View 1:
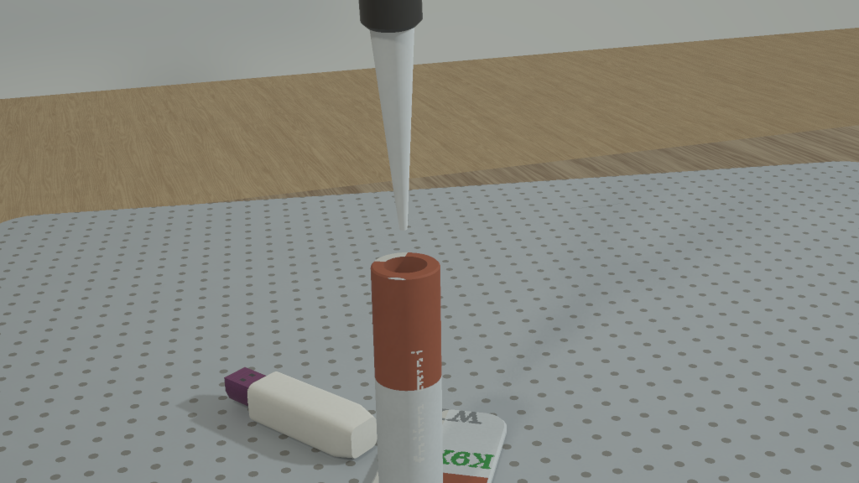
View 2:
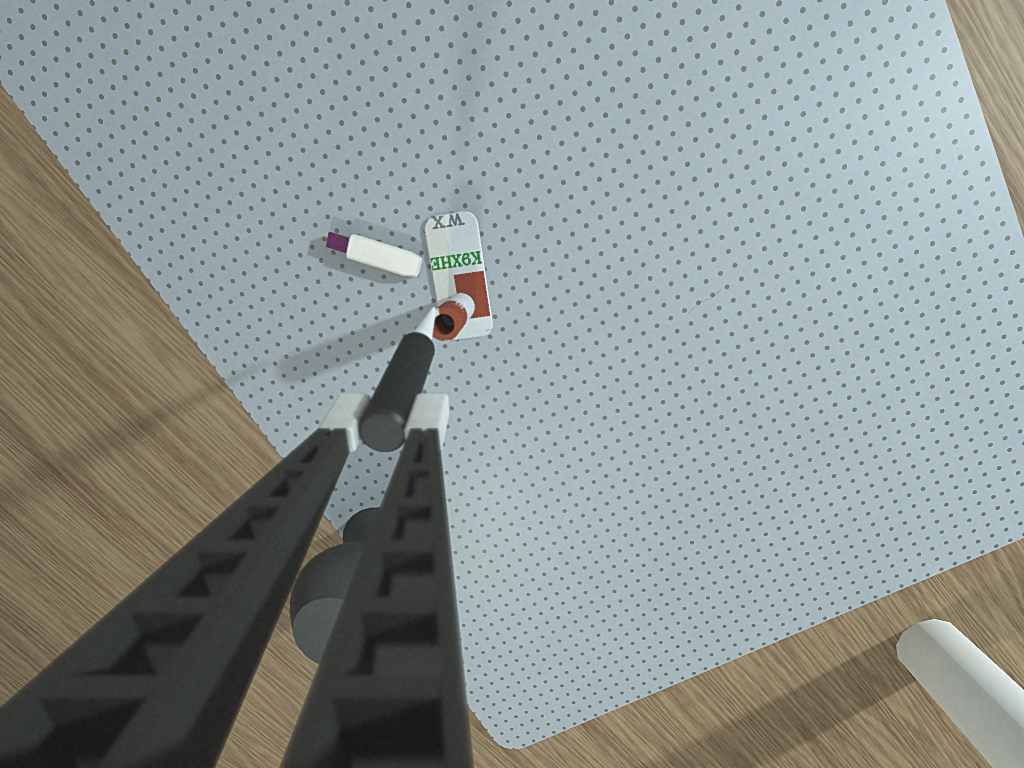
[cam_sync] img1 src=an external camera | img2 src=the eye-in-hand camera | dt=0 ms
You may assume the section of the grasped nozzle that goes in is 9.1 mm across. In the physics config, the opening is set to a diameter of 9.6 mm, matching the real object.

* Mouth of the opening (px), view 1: [405, 264]
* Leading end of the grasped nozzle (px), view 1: [403, 228]
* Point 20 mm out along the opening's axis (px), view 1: [403, 175]
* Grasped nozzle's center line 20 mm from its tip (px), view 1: [398, 146]
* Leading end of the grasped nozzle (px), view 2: [433, 309]
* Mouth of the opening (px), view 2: [443, 324]
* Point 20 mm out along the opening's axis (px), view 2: [436, 332]
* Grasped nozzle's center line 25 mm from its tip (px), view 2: [425, 327]
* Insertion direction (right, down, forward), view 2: [0.04, -0.28, 0.96]
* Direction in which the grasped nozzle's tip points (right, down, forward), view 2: [0.00, -0.43, 0.90]
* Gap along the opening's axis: 5.3 mm
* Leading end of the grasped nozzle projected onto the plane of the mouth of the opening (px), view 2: [435, 307]
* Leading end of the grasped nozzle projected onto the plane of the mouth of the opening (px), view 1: [403, 250]
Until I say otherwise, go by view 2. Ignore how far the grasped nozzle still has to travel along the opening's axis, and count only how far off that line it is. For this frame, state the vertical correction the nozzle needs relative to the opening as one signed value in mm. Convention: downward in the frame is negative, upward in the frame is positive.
-7.4 mm
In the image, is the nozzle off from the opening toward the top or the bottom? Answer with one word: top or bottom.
top
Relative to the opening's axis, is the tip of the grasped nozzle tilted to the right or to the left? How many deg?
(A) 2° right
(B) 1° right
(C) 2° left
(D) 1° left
C
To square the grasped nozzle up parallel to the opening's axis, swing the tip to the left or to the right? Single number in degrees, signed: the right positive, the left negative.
2
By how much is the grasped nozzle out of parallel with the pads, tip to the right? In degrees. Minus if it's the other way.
0
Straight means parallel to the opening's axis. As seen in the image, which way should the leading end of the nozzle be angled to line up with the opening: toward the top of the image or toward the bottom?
bottom
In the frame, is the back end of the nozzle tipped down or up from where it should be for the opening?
down
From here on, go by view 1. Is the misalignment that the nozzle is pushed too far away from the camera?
Yes
